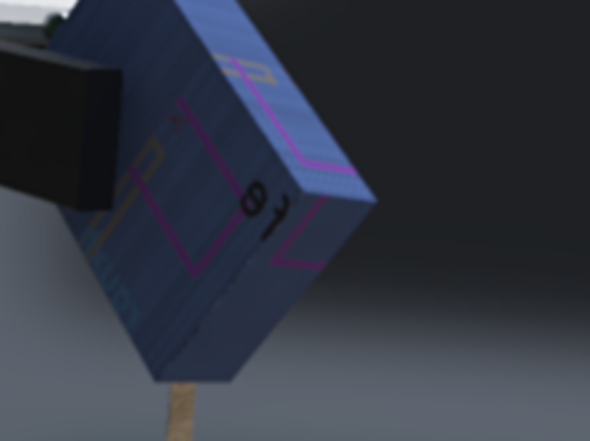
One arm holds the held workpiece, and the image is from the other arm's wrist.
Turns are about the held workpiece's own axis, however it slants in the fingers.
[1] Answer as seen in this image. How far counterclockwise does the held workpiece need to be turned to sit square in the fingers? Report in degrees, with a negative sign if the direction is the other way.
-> 10
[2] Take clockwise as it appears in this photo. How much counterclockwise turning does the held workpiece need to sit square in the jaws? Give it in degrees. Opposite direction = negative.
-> 10
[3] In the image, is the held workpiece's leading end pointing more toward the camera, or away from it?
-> Toward
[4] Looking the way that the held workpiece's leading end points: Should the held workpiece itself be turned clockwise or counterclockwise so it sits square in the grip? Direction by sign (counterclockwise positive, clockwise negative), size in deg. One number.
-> -10
